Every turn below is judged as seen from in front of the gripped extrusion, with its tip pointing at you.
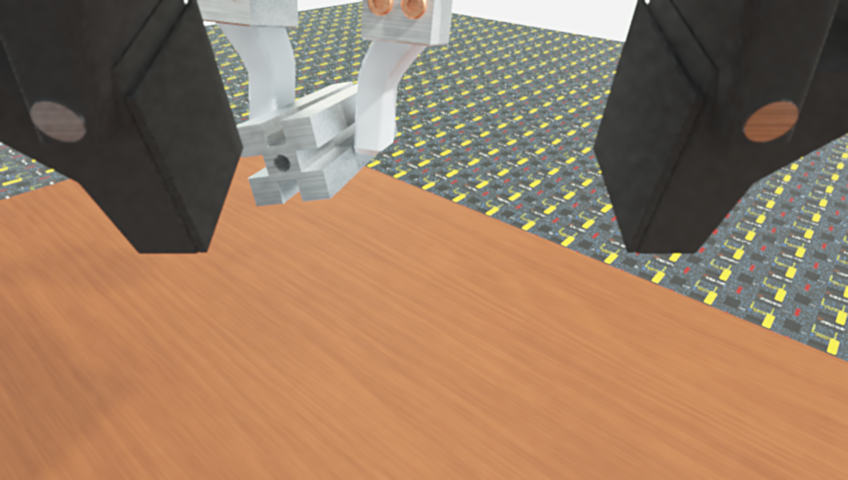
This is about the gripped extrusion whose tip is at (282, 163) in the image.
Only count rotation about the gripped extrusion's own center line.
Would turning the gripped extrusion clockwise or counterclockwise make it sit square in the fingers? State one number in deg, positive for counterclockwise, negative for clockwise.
-15
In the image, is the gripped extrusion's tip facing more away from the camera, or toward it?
Toward
